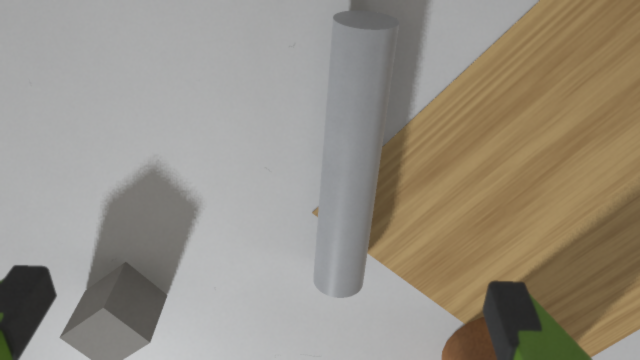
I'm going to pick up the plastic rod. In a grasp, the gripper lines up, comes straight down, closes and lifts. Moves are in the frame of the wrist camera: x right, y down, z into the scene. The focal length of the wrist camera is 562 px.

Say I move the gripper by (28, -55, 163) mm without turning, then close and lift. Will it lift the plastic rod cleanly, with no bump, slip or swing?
Yes
